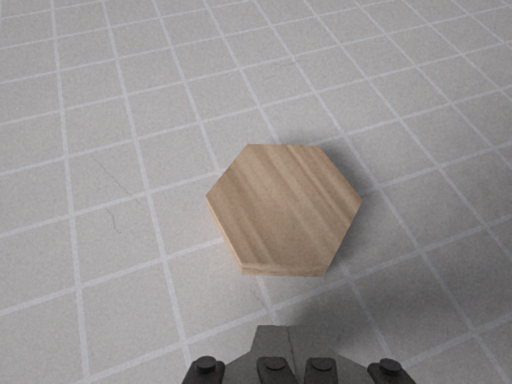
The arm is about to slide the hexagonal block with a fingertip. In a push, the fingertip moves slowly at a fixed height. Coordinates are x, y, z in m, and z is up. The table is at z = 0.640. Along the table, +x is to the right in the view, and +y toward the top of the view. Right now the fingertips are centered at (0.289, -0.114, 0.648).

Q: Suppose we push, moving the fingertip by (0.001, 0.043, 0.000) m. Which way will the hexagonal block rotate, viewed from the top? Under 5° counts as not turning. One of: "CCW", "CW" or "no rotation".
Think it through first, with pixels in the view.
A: The push goes from (286, 351) to (282, 219).
In the view, it goes mostly up.
The center of mass is at (282, 206).
The push's line passes through the center of mass.
Pushing up, through the center of mass, slides it with almost no turn.
Answer: no rotation
